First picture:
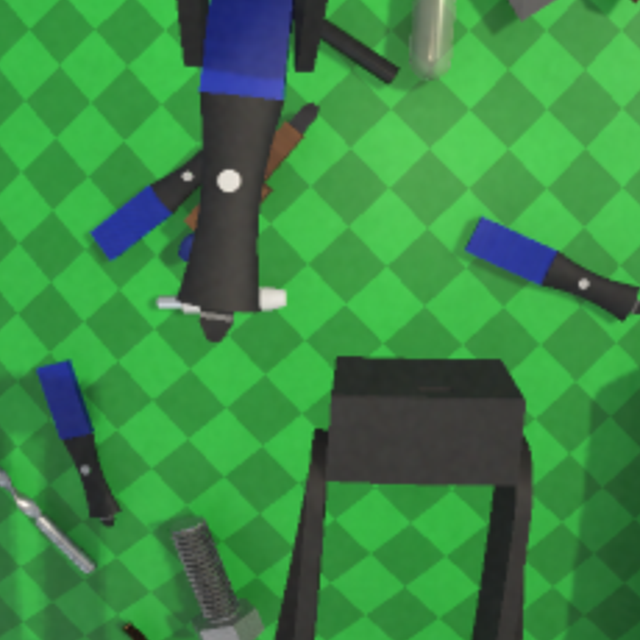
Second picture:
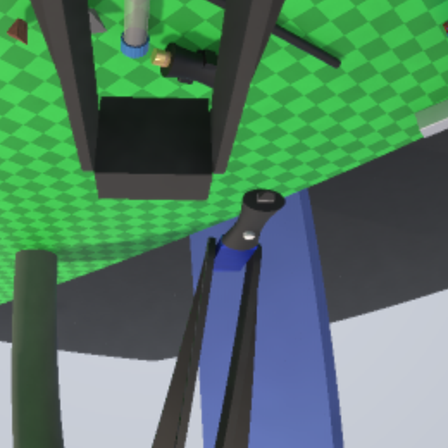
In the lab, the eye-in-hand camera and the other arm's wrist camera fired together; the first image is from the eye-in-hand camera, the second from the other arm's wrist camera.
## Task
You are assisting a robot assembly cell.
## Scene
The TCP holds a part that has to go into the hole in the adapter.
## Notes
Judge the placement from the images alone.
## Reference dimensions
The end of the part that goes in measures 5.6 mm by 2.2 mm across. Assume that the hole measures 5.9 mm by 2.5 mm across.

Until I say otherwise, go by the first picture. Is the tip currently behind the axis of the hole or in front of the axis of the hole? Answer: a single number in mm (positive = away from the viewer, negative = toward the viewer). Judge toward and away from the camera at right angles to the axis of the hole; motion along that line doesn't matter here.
+2.8

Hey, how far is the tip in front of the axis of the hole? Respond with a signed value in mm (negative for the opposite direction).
-2.8

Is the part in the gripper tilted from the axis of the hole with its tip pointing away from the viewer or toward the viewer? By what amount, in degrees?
Toward, 1°

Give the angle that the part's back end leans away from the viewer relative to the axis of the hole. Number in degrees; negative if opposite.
+1

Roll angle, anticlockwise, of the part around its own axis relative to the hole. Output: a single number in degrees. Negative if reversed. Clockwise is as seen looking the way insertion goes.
+1
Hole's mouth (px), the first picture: (436, 388)
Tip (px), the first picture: (214, 341)
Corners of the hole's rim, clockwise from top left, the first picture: (419, 386), (452, 387), (454, 391), (419, 390)
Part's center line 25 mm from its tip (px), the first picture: (230, 201)
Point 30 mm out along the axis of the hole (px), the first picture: (447, 217)
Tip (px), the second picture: (269, 191)
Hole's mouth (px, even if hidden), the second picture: (148, 184)
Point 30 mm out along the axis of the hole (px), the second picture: (148, 225)
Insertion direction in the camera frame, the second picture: [0.01, -0.53, -0.85]
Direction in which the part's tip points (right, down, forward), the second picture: [0.08, -0.50, -0.86]
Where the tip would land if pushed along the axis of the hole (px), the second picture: (273, 182)
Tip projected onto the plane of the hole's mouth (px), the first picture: (212, 374)
